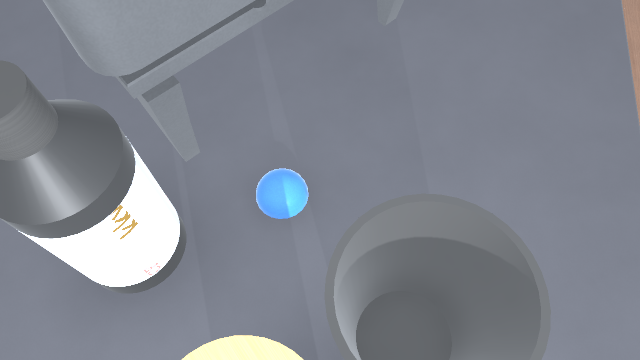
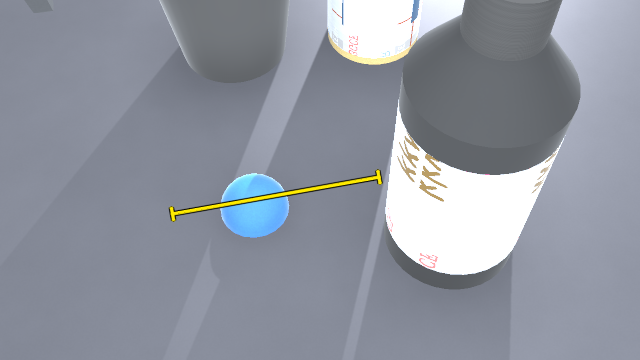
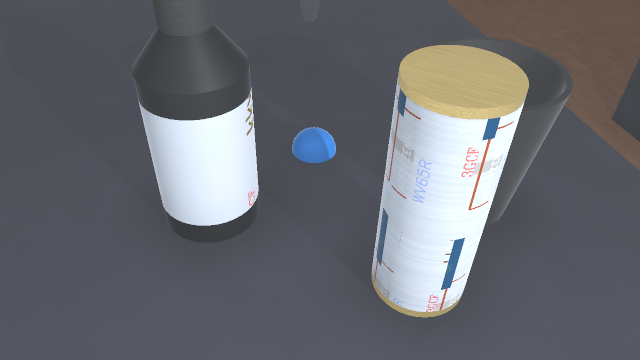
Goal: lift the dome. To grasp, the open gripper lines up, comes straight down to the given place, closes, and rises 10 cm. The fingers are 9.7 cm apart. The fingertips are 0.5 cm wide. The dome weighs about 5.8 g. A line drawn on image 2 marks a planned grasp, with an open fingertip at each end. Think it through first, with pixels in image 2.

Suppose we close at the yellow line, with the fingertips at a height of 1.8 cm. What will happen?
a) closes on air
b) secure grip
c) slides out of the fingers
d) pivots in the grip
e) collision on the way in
Open fingertips: (172, 213) and (378, 177)
Way in: a finger hits the bottle at (414, 44).
Answer: e
